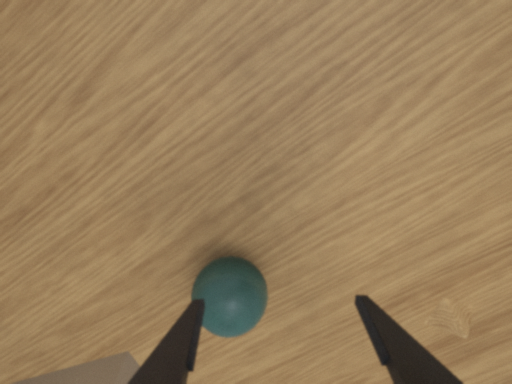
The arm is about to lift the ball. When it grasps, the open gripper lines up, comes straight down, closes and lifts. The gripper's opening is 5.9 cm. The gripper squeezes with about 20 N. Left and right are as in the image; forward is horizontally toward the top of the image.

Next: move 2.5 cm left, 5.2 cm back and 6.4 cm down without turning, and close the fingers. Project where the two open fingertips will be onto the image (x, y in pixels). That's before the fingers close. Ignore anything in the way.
[185, 290] and [274, 288]

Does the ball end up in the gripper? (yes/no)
yes

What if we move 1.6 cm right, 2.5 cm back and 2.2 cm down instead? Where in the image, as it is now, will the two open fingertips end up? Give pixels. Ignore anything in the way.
[245, 307] and [363, 303]

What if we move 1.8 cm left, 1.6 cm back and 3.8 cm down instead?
[183, 272] and [293, 269]

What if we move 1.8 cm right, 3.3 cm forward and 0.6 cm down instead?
[249, 221] and [409, 217]

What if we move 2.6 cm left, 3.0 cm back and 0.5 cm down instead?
[154, 346] and [285, 342]
